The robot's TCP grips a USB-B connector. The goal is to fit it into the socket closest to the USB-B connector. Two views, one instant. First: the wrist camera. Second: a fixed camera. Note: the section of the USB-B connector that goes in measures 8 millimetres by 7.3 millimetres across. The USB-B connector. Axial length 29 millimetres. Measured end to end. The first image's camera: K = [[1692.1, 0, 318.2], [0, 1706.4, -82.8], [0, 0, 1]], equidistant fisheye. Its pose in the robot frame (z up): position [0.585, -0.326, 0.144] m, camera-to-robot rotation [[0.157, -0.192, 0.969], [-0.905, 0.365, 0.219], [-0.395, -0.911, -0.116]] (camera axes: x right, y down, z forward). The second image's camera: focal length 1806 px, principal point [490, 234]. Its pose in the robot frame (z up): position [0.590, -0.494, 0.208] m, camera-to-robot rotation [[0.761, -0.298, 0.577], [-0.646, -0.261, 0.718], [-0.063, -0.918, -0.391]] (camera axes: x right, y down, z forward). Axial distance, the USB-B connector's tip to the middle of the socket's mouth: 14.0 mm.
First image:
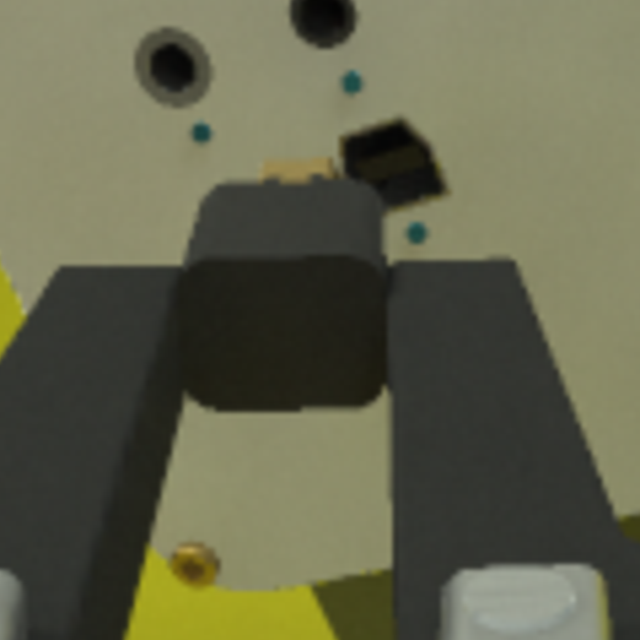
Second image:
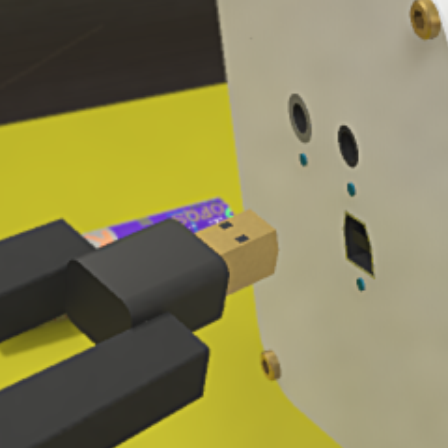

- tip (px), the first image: [299, 200]
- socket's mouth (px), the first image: [389, 167]
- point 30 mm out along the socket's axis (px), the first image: [285, 320]
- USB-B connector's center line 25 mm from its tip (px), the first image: [285, 312]
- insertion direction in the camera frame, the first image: [0.29, -0.24, 0.92]
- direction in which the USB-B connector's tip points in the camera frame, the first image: [0.03, -0.14, 0.99]
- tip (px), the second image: [260, 238]
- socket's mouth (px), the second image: [357, 243]
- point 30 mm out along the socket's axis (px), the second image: [167, 298]
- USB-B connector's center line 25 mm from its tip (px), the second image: [121, 301]
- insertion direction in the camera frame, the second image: [0.85, -0.25, 0.46]
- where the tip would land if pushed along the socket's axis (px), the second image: [347, 214]
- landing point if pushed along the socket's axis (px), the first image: [346, 138]

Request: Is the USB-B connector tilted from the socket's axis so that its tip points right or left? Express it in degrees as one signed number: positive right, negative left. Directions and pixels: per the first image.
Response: -15.3

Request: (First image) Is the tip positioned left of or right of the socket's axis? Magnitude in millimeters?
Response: left, 4 mm

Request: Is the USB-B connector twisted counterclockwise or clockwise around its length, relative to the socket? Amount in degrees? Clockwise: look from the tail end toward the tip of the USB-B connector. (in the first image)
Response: clockwise, 21.7°

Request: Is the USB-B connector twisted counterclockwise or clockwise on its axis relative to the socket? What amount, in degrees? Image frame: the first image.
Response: clockwise, 21.7°

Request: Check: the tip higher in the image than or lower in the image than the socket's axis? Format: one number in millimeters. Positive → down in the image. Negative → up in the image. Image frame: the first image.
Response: -2

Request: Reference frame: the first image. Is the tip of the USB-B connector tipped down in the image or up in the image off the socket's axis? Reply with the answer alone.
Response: down

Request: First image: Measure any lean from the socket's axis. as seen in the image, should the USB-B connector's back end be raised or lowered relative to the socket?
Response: it should be lowered.
